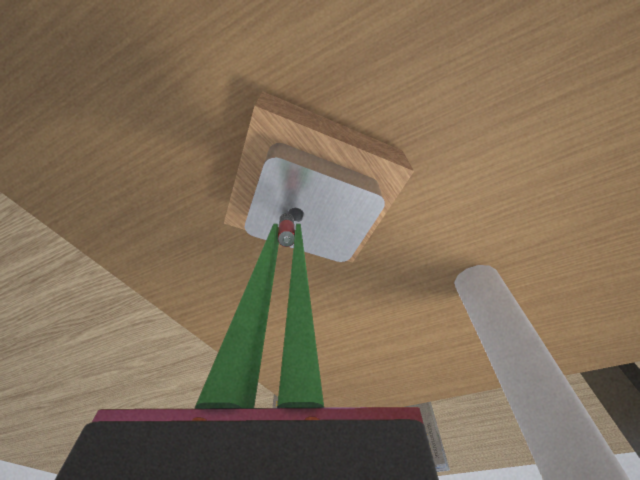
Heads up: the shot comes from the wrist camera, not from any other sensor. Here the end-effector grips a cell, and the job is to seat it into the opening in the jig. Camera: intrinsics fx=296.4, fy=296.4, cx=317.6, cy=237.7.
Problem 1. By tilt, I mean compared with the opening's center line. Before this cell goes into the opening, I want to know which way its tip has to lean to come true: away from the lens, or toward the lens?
Toward the lens
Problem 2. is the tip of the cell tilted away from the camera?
yes
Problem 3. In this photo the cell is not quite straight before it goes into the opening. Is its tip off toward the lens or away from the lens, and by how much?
Away from the lens, 22°
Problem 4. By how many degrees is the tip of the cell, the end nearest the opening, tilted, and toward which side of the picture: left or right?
2° to the left
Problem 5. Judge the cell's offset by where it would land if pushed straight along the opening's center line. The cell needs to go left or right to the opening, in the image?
Right
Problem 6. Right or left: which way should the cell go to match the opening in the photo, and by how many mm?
Right, 6.0 mm
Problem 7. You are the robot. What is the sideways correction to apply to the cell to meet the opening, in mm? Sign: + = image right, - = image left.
+6.0 mm
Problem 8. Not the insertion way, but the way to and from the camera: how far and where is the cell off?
2.6 mm too far from the camera
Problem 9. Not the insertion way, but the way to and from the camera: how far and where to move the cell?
2.6 mm closer to the camera
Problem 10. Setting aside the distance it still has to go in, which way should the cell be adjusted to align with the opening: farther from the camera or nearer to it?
Nearer
